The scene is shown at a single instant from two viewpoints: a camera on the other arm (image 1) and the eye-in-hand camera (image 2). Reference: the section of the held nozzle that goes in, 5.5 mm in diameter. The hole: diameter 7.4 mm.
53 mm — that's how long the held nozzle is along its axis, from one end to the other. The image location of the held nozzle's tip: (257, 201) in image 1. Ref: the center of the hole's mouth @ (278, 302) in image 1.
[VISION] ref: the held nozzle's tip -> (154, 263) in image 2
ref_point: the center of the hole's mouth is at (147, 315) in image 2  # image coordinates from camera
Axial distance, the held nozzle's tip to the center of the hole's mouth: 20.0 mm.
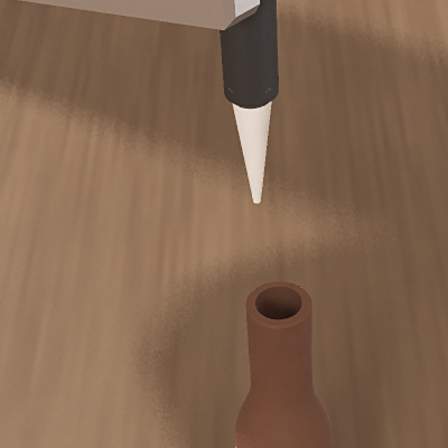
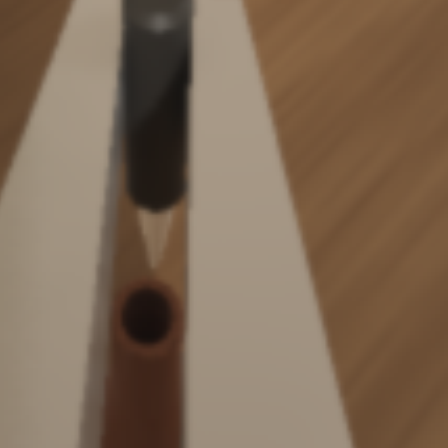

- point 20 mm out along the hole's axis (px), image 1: (275, 205)
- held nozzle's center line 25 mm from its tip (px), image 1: (249, 52)
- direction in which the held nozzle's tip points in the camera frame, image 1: [0.07, 0.70, 0.72]
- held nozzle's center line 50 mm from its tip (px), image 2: (157, 13)
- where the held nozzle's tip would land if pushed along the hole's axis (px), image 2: (153, 337)
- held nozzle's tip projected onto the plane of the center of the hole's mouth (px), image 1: (262, 298)
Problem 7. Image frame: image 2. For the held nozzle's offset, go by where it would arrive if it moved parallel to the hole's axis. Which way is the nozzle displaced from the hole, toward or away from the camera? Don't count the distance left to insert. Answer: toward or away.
toward
